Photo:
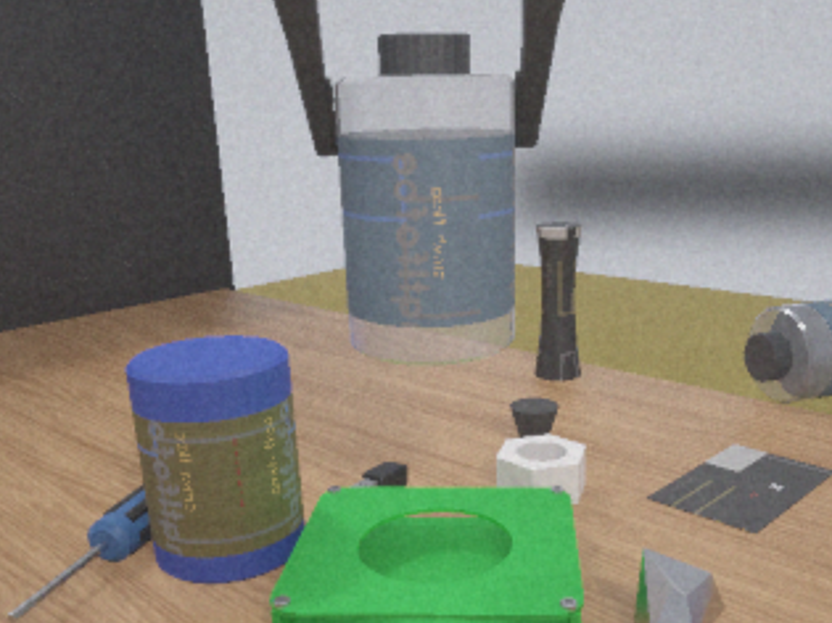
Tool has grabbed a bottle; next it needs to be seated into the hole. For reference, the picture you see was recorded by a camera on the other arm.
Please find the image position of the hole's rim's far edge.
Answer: x=433, y=508
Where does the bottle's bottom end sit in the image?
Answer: x=432, y=341
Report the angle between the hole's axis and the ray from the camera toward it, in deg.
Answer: 62°
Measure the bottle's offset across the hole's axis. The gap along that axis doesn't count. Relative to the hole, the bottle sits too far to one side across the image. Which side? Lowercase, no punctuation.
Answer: right
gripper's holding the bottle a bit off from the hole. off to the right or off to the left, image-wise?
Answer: to the right
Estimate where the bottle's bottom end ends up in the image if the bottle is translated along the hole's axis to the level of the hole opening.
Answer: x=440, y=538
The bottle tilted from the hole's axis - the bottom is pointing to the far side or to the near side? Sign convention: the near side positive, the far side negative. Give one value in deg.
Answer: -1
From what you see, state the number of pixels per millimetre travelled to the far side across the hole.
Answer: 1.3
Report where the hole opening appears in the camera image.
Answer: x=435, y=542
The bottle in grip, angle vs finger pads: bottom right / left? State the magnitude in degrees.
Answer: left, 1°
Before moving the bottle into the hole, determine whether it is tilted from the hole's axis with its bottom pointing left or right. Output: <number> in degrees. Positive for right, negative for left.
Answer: -1
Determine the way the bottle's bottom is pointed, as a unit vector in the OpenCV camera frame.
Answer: [0.01, 0.94, 0.35]
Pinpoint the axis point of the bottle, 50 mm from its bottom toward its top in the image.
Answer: x=428, y=199
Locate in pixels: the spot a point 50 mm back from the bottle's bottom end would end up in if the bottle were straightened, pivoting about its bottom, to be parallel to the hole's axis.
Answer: x=427, y=199
